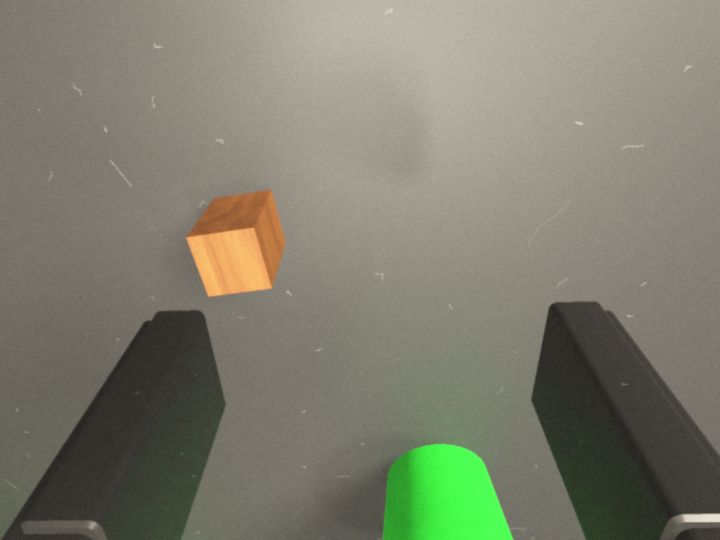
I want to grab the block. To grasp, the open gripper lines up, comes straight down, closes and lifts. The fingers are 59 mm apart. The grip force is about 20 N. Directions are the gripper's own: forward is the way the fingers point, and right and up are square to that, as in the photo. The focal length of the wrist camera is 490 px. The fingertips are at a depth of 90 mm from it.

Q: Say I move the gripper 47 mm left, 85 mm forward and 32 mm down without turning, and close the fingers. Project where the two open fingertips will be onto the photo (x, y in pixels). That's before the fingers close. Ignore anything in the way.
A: (166, 275) and (325, 271)

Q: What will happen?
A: It's held firmly, and lifts cleanly.
